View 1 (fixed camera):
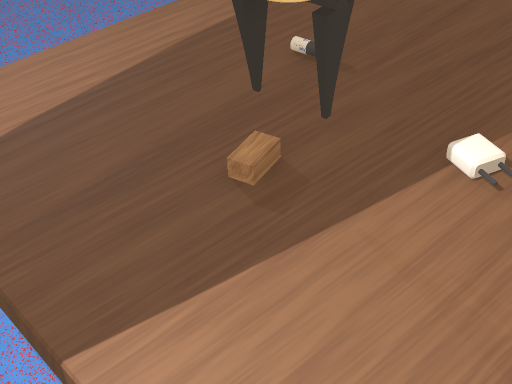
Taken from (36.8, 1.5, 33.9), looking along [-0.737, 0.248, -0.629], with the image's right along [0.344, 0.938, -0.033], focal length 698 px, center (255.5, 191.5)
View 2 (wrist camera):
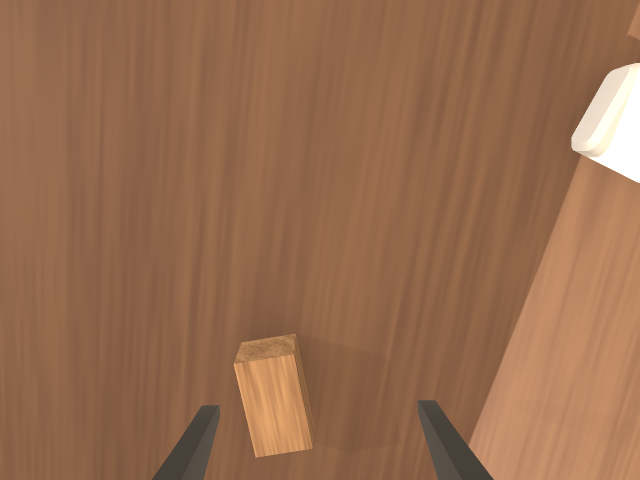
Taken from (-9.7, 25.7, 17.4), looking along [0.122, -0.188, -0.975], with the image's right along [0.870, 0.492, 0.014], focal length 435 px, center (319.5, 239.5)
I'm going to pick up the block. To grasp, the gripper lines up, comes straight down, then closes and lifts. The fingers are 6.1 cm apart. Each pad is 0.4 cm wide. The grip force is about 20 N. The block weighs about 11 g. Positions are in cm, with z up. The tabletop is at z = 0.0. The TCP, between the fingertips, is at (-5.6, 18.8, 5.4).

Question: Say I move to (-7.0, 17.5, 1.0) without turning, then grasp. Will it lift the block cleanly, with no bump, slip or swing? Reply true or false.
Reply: true
